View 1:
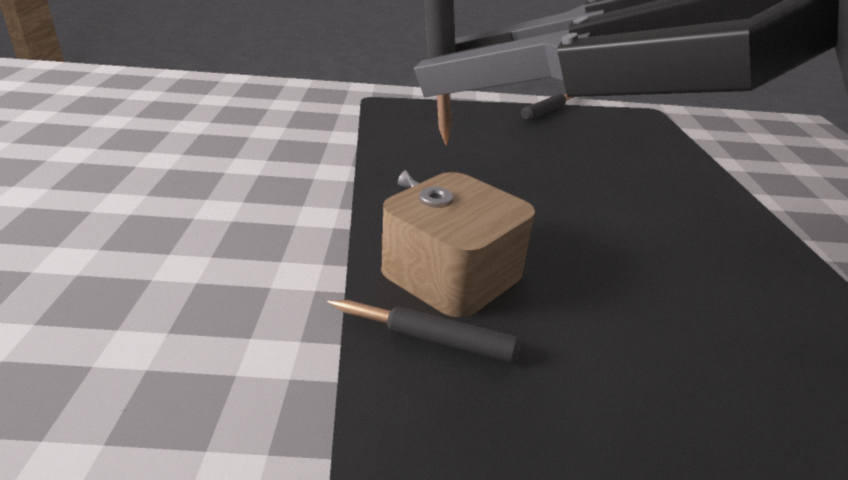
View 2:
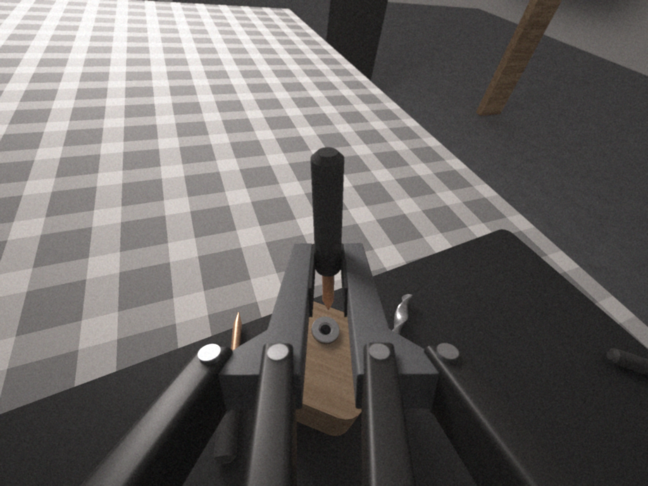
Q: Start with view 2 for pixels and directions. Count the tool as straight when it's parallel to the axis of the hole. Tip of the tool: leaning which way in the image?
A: Right
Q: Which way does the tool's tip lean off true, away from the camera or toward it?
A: Toward
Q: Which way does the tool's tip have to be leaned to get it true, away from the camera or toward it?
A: Away
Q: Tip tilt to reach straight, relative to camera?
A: 3.3° away from the camera.
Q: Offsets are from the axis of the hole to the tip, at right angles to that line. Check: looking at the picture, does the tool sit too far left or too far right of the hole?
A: Too far left
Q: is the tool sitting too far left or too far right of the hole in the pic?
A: too far left
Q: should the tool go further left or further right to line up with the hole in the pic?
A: further right
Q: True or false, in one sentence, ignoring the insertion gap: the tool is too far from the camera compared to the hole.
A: False, it is not too far from the camera.
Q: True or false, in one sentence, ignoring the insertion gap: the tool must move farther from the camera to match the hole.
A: True, it must move farther from the camera.
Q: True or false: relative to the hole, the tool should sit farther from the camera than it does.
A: True
